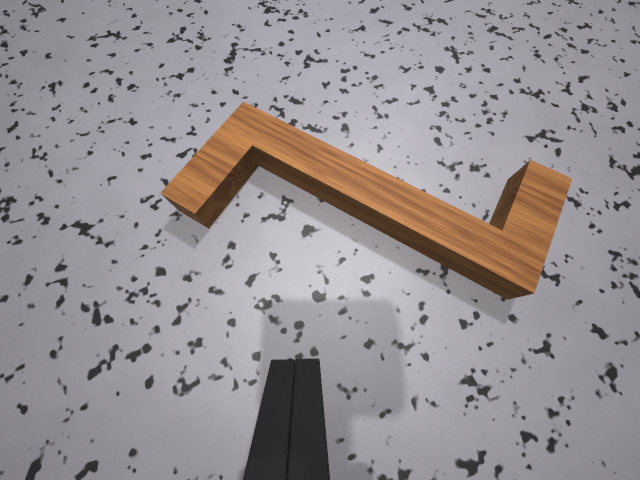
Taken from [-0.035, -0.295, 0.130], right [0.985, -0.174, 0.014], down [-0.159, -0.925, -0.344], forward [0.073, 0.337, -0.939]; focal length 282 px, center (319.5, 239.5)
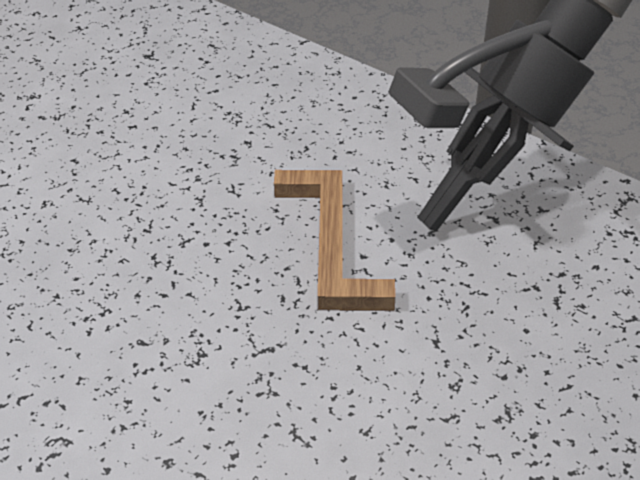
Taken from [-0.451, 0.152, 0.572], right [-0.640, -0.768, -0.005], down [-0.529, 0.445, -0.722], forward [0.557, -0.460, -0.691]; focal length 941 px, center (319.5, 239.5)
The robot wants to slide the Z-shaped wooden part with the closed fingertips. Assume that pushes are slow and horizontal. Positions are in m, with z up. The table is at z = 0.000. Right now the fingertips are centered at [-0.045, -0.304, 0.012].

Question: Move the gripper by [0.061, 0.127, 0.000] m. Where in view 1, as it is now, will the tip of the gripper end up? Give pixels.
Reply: [372, 98]

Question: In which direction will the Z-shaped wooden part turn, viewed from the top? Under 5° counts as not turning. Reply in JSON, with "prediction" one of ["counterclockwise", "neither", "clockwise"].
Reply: {"prediction": "clockwise"}

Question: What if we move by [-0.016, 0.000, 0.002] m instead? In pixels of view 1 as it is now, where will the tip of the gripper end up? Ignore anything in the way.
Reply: [251, 380]

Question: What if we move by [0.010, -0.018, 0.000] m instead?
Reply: [329, 419]
